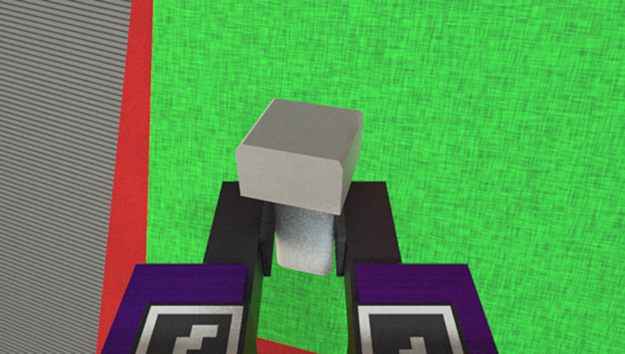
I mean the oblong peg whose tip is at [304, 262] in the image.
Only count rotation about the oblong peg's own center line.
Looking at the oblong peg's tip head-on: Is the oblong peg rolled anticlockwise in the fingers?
Yes

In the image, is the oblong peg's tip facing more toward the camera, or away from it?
Away
